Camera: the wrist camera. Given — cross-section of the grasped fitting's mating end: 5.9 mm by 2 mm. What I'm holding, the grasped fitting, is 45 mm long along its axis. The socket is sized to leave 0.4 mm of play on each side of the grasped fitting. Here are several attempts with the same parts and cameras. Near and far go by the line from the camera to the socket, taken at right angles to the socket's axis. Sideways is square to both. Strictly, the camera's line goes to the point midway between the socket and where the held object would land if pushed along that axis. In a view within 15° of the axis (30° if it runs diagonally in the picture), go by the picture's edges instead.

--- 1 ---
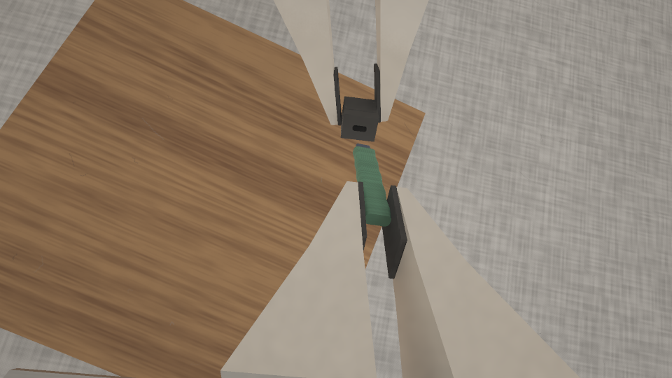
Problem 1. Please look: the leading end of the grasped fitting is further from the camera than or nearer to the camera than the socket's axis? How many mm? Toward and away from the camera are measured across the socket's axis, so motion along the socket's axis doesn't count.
nearer, 3.5 mm

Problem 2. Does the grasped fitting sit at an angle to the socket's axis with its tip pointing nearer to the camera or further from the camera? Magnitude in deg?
nearer, 1°

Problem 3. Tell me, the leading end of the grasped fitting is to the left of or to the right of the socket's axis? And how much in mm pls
right, 0.7 mm

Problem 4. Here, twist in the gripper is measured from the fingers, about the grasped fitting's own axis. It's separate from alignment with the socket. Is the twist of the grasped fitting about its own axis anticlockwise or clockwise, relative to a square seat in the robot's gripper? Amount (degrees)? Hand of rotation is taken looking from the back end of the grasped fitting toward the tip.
clockwise, 6°
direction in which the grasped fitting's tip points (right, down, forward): [-0.03, -0.59, 0.81]

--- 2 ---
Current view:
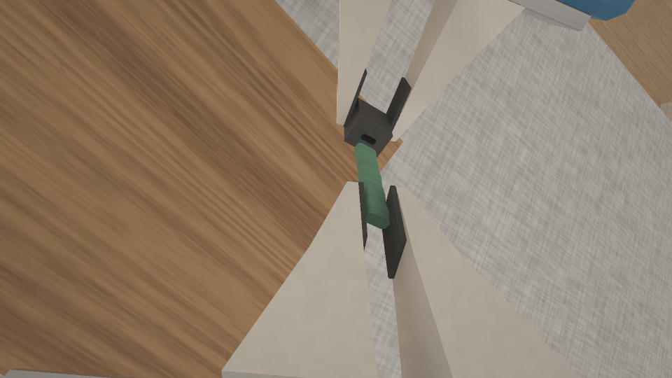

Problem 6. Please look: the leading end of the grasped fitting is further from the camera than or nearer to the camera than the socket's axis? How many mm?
nearer, 0.7 mm

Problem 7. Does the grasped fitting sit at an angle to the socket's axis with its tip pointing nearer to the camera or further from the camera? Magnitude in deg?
nearer, 3°

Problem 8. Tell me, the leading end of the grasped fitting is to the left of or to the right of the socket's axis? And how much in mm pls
left, 2.0 mm

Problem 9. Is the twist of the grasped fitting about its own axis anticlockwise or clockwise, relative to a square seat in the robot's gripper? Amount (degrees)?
clockwise, 25°
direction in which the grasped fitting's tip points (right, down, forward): [-0.02, -0.61, 0.79]

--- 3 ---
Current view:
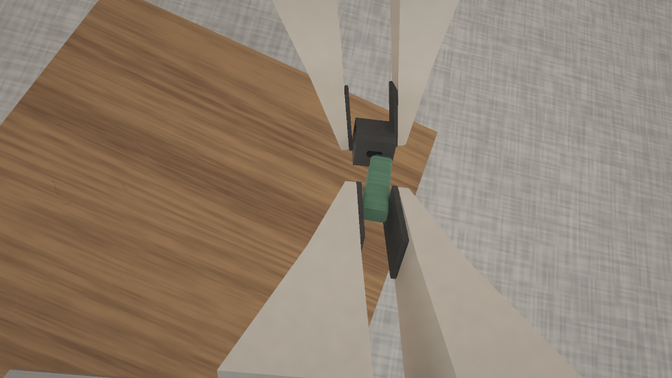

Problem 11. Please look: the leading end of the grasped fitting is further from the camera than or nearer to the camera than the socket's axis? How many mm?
further, 1.6 mm

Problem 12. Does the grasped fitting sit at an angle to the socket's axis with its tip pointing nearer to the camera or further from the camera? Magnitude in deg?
further, 7°

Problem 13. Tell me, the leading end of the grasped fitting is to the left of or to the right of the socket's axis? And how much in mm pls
right, 2.7 mm

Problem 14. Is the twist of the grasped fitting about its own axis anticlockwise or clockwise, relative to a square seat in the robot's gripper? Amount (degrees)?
anticlockwise, 1°
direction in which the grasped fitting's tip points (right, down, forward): [0.17, -0.46, 0.87]

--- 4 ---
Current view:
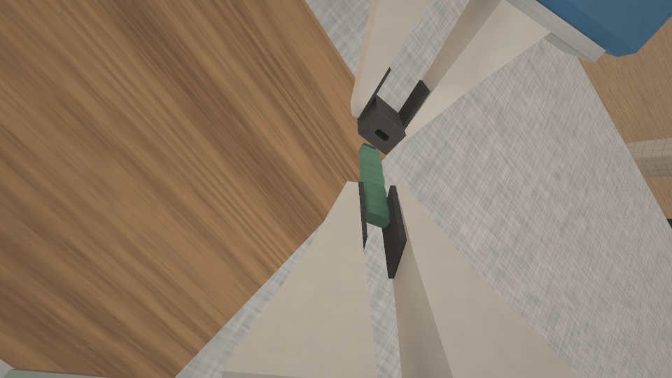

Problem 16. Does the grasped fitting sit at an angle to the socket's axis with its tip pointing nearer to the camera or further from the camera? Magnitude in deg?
0°

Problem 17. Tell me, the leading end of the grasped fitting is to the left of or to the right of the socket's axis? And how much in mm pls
left, 6.1 mm

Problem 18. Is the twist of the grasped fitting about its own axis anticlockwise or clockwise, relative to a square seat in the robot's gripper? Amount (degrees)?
clockwise, 17°
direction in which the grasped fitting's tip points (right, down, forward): [0.03, -0.58, 0.81]

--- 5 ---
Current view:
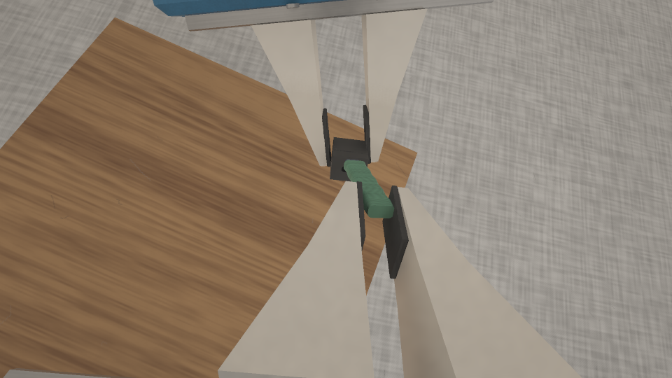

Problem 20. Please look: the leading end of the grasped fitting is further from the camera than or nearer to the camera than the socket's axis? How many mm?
nearer, 8.7 mm

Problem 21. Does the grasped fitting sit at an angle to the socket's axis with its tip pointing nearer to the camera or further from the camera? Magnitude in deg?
further, 5°

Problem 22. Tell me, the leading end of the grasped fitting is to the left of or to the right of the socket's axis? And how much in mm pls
right, 1.6 mm

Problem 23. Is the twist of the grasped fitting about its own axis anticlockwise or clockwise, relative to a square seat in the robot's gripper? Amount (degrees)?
0°
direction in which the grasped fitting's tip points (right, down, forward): [-0.15, -0.40, 0.90]

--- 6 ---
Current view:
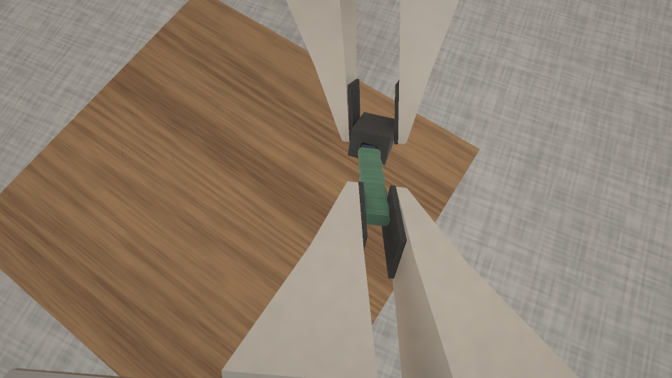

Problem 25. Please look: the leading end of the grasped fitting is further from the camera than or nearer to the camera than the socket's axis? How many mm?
nearer, 0.4 mm

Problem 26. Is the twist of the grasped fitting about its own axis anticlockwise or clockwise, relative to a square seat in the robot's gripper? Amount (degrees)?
0°
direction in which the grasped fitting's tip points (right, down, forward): [0.02, -0.58, 0.81]

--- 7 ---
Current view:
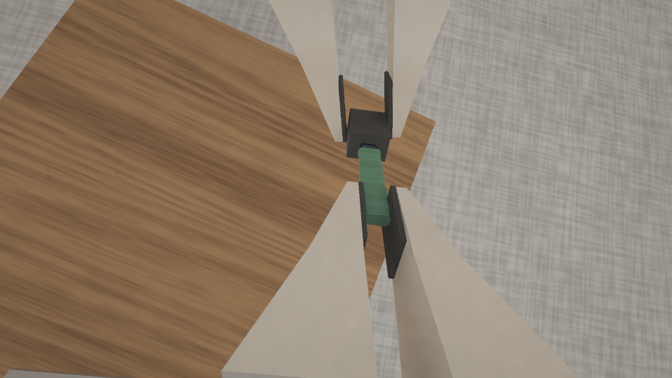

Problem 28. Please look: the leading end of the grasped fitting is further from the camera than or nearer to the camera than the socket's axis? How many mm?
0.0 mm

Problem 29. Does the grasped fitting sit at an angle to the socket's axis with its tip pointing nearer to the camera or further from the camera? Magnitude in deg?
0°

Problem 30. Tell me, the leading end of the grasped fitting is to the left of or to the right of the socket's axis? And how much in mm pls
0.0 mm

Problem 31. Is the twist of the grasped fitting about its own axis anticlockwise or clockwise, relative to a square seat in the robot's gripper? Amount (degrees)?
0°
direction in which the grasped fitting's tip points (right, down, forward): [0.02, -0.58, 0.81]

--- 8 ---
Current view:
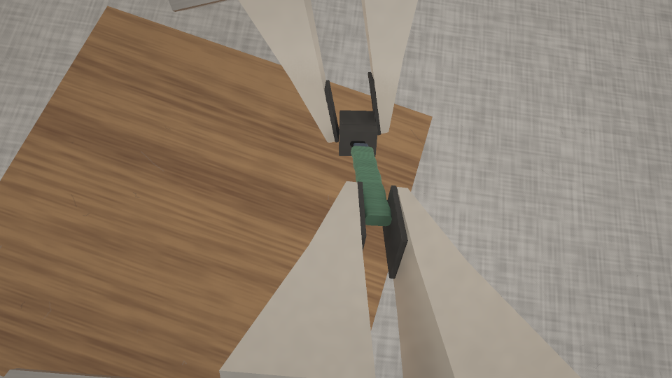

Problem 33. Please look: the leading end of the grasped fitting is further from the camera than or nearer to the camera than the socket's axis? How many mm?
nearer, 3.7 mm

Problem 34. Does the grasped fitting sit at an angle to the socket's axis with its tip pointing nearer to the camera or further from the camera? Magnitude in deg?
nearer, 3°

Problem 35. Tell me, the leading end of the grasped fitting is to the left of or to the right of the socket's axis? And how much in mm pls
right, 1.1 mm

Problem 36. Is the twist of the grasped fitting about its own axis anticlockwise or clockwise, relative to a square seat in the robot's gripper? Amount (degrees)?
0°
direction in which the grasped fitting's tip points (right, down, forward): [-0.06, -0.60, 0.80]
